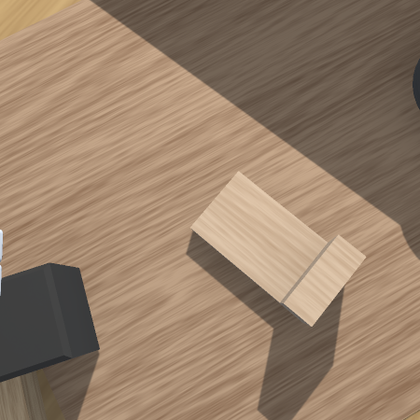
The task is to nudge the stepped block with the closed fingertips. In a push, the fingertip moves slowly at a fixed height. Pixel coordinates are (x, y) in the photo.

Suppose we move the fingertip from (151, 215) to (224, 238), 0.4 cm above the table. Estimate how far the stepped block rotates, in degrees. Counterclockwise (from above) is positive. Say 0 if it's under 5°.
0

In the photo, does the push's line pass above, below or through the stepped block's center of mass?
Through it

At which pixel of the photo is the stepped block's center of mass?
(287, 258)

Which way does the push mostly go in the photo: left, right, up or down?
right
